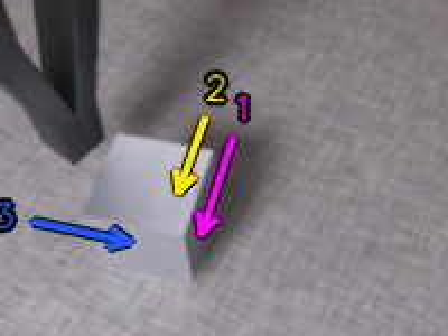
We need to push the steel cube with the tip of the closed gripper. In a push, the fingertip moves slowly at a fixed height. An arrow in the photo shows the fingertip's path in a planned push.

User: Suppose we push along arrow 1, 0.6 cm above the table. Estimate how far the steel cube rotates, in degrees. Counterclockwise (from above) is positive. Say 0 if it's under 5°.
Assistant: -48
